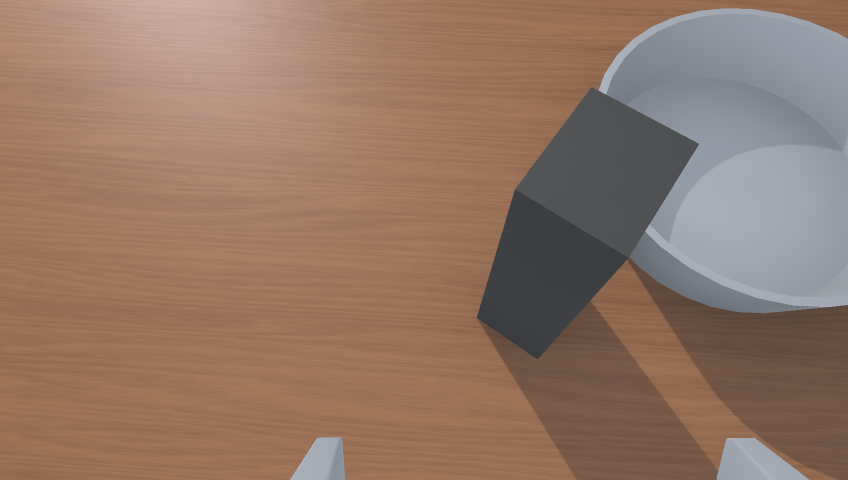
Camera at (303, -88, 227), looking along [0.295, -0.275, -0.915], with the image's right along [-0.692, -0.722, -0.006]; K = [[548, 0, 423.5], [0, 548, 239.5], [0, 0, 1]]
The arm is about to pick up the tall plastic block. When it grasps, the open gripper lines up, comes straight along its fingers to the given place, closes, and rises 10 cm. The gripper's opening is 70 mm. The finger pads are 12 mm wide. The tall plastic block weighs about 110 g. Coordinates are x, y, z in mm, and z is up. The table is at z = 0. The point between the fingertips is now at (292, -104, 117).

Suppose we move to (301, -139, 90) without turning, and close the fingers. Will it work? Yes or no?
No

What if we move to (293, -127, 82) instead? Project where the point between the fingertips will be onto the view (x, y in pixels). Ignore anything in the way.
(564, 394)

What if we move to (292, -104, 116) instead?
(531, 459)

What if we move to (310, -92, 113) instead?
(418, 433)

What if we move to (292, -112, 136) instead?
(585, 418)

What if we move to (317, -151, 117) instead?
(589, 215)

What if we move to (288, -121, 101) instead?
(584, 420)

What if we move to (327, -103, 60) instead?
(407, 378)
